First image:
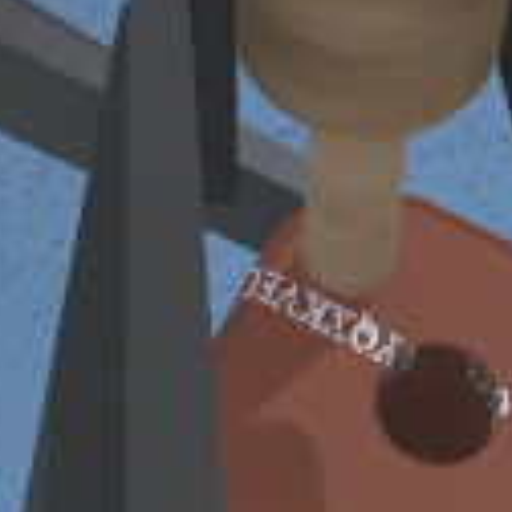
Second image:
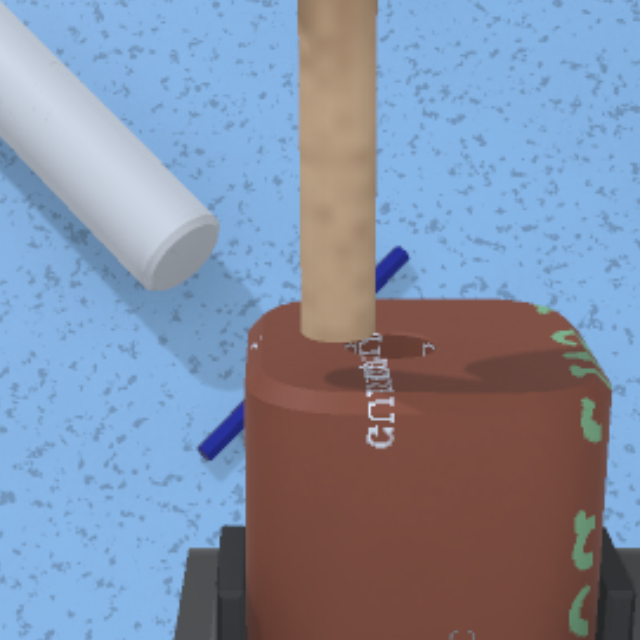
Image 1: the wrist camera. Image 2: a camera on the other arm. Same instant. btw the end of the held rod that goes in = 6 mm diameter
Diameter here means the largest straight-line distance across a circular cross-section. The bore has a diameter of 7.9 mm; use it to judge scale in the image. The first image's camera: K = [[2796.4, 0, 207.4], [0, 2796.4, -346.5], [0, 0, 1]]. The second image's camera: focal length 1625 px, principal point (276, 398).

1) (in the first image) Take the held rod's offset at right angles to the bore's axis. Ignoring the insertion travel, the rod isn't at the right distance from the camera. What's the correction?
Bring it closer to the camera.

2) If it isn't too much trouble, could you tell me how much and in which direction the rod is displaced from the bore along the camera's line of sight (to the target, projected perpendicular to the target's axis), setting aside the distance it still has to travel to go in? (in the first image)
7.1 mm away from the camera

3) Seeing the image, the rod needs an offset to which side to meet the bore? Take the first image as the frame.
The right

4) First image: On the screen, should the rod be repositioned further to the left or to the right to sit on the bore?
It should be repositioned further to the right.

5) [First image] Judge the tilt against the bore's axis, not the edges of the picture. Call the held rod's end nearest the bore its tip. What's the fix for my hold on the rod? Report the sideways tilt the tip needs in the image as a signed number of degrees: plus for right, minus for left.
-1.8°

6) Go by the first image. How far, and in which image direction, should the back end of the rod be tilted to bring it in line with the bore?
1.8° to the right

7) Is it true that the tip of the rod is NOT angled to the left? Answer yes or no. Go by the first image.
yes
